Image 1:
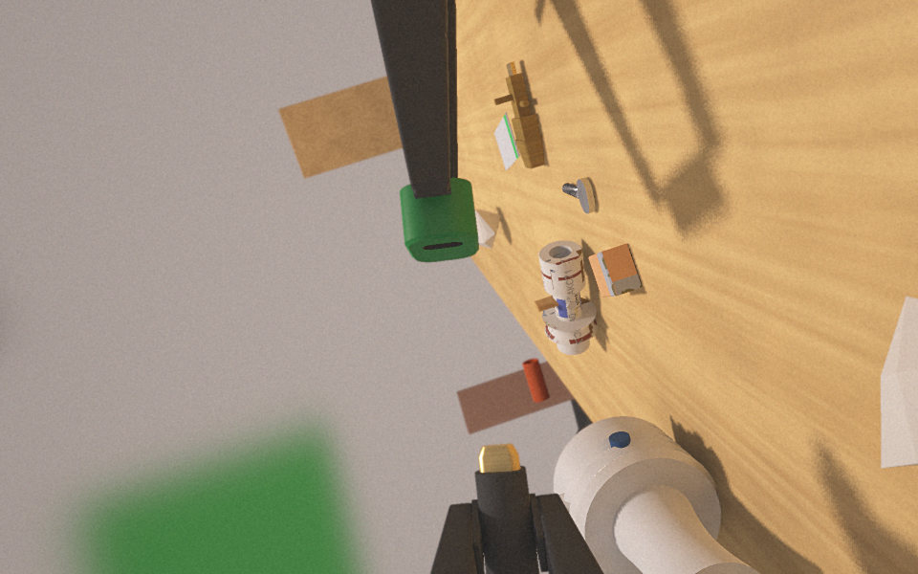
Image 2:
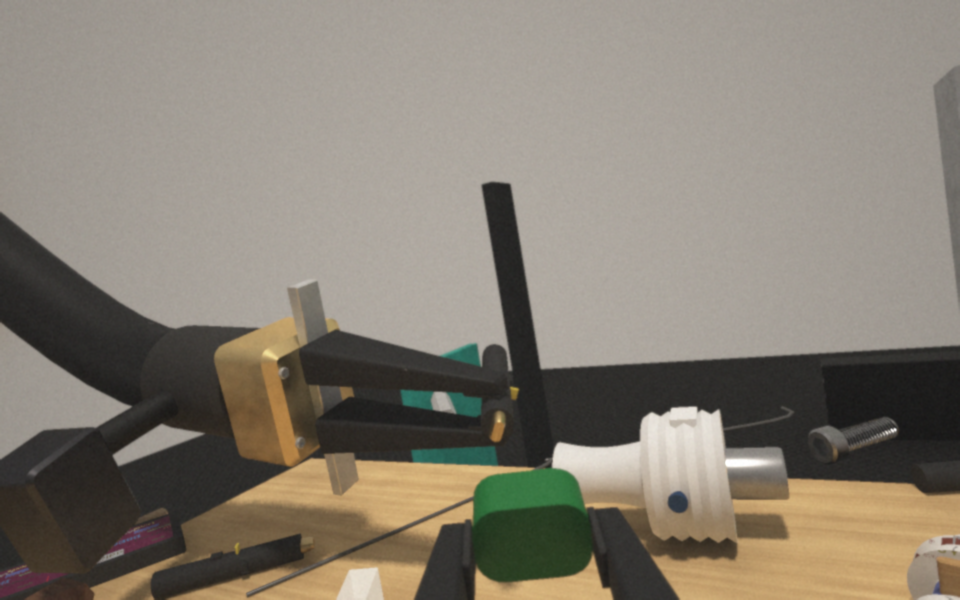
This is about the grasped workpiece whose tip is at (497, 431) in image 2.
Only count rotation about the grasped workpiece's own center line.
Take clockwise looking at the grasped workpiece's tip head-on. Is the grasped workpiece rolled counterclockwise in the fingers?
No

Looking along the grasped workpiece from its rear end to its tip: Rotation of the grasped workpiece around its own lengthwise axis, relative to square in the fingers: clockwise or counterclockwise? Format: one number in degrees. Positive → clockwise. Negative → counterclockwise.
-20

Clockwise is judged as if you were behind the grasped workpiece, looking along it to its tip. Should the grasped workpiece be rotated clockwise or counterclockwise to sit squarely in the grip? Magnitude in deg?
20° clockwise

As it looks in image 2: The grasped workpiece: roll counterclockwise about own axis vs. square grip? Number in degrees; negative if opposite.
-20

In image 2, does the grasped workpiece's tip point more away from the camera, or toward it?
Toward
